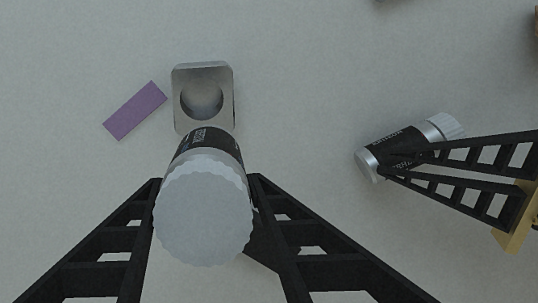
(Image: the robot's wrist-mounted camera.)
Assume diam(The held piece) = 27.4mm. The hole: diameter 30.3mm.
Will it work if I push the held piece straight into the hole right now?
No. Tilt the held piece's rear end 3 degrees right and 6 degrees toward the bottom of the picture, pivoting on its leading end. Shift the held piece 3 mm left and 6 mm toward the top of the picture. Then push it straight in.
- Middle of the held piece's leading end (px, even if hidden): (209, 153)
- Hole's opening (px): (201, 99)
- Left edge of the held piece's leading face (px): (183, 152)
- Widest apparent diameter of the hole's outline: 44 px
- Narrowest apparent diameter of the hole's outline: 43 px
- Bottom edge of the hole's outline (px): (201, 120)
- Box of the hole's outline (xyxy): [179, 77, 223, 120]

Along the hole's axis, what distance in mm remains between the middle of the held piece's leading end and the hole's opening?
Can't tell exactly when looking along the axis: probably 74 to 98 mm. A side view would help.
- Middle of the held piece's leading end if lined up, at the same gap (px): (203, 140)
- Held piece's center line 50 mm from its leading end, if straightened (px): (214, 212)
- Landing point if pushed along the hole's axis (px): (205, 107)
